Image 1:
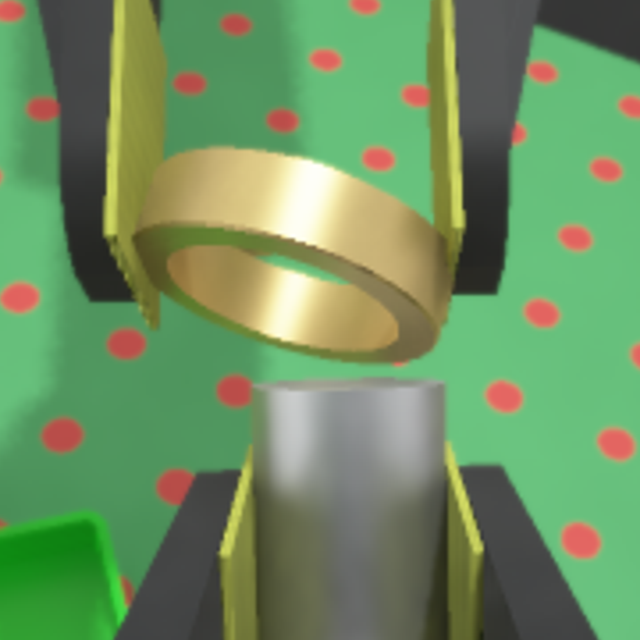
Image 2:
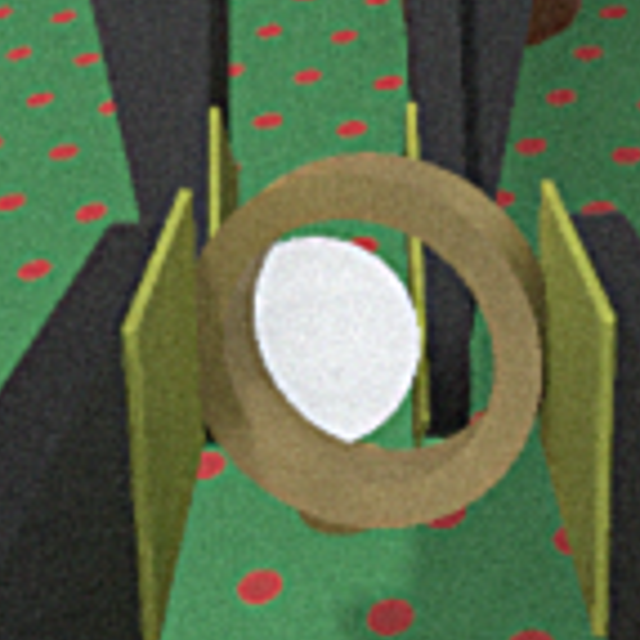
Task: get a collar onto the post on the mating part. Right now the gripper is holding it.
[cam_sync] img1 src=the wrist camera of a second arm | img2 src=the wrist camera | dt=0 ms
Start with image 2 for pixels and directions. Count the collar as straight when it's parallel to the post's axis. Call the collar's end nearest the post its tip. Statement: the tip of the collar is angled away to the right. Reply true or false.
true

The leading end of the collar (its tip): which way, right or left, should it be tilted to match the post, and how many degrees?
Left, 16°

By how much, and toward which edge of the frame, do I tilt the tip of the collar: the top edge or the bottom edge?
20° toward the bottom edge

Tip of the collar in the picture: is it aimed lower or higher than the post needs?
higher

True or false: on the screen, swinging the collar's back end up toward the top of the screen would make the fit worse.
False

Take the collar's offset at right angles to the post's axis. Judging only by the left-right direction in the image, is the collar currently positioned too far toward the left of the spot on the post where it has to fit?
No

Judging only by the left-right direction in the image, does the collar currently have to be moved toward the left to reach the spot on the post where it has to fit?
Yes

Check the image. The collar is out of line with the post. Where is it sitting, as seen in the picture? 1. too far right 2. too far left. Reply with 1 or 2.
1

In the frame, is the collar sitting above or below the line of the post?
Above
